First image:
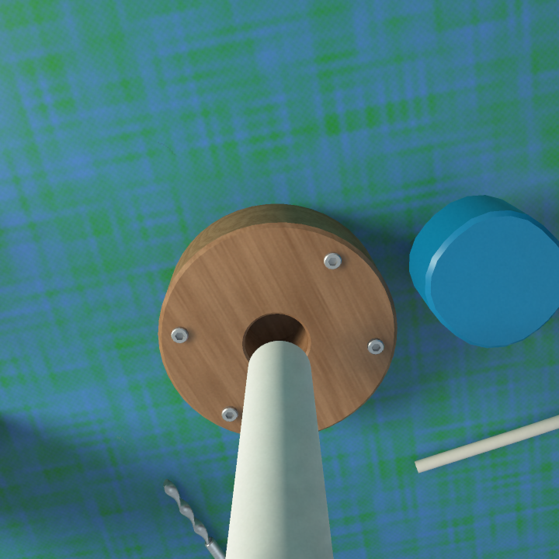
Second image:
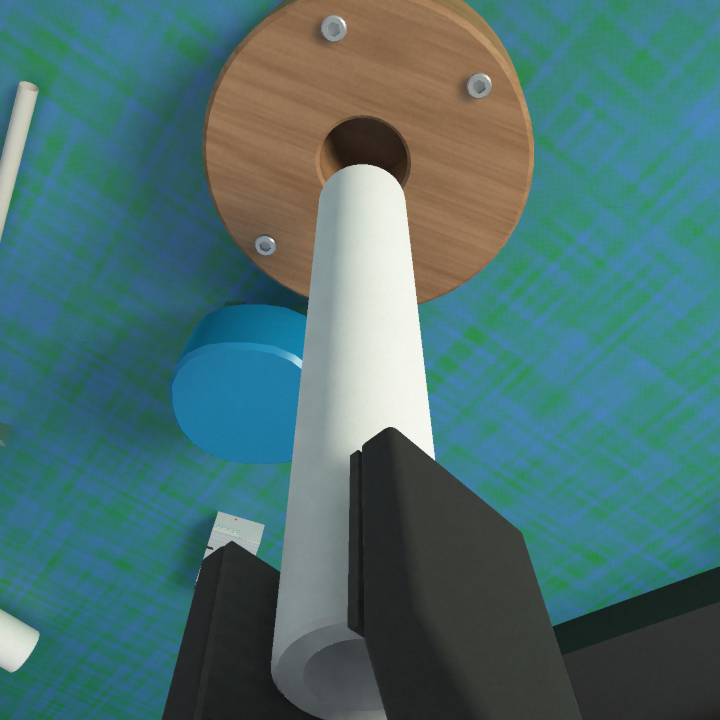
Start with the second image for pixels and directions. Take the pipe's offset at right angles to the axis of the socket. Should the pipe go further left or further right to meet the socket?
left

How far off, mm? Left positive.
-2.0 mm

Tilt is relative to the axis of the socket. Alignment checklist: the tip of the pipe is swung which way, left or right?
left

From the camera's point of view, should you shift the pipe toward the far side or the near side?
The near side

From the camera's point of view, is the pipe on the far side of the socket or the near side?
The far side

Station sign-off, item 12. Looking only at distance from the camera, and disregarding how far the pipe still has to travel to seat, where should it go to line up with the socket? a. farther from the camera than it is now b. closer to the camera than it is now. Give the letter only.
b
